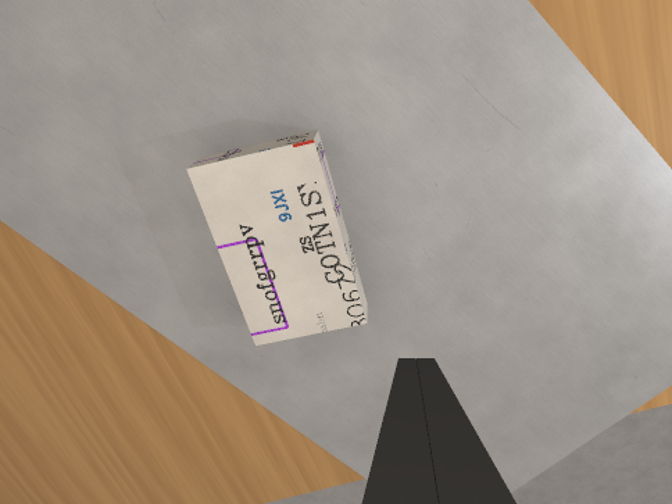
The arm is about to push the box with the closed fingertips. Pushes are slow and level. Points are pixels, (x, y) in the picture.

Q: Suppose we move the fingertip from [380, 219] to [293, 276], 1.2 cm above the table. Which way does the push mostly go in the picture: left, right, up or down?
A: left

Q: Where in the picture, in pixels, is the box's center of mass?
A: [285, 242]

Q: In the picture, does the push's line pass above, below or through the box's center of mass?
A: Below it

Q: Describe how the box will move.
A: It slides, and turns clockwise by about 30° (seen from above).
